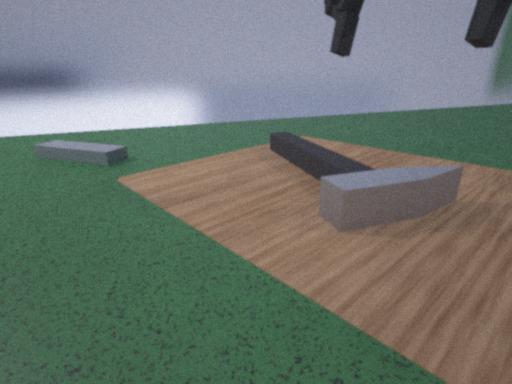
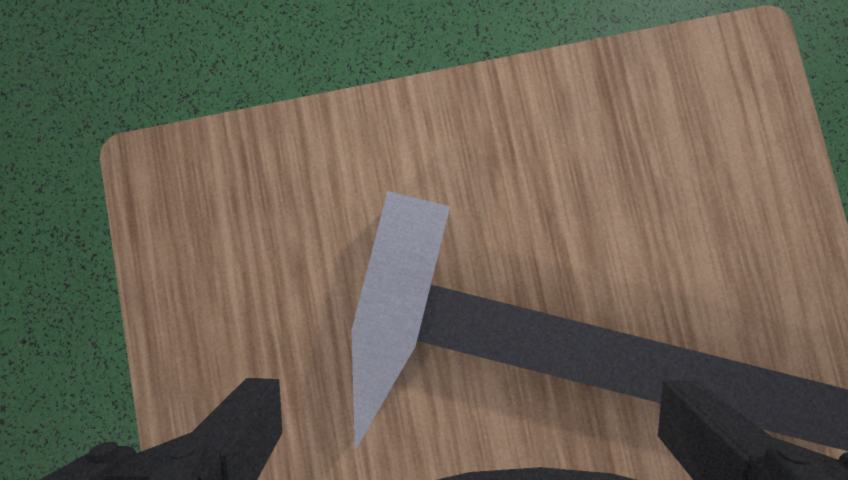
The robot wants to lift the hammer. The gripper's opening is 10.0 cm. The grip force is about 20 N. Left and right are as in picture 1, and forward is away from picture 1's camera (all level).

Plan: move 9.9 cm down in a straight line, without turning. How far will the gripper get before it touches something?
About 8.9 cm
